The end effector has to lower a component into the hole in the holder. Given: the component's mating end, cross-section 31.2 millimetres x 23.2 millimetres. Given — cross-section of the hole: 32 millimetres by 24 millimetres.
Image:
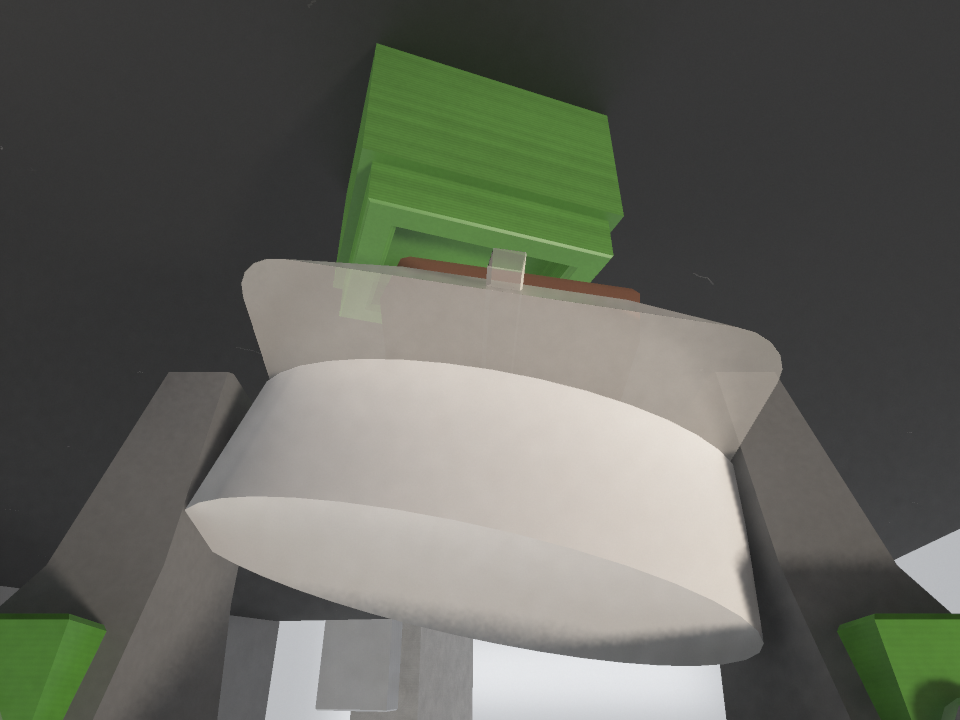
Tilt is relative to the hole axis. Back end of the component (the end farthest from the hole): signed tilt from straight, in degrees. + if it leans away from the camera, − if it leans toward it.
-17°

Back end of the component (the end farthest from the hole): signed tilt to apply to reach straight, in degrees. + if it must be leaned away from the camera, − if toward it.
17°

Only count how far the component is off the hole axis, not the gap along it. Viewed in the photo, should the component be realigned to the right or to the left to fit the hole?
Left

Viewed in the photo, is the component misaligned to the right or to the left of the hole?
Right

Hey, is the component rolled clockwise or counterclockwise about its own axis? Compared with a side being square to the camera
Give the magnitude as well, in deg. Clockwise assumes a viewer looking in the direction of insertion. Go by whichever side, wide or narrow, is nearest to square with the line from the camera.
counterclockwise, 5 degrees

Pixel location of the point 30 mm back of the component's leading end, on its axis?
(469, 515)

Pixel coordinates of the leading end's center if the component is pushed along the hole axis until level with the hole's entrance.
(507, 226)

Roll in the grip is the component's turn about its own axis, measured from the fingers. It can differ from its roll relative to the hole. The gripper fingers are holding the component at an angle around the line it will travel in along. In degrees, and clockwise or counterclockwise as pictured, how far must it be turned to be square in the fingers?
2 degrees, counterclockwise

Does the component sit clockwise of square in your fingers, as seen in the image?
Yes

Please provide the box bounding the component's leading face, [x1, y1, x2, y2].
[409, 256, 632, 401]

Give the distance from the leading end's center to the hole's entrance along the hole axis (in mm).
20.5 mm

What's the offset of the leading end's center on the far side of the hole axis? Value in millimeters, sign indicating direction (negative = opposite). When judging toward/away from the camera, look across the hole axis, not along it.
-17.4

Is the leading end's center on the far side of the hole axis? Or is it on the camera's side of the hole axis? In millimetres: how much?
camera's side, 17.4 mm

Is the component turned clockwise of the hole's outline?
No.

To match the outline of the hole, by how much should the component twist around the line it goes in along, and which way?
Clockwise, 19°.

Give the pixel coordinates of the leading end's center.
(511, 334)

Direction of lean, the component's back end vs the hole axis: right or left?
left

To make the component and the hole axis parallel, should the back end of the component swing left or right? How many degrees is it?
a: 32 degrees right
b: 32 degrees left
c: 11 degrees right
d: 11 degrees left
c

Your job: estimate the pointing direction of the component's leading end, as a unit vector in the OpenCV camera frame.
[0.20, -0.68, 0.70]

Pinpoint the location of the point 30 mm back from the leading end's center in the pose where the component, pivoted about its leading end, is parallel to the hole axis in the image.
(519, 547)
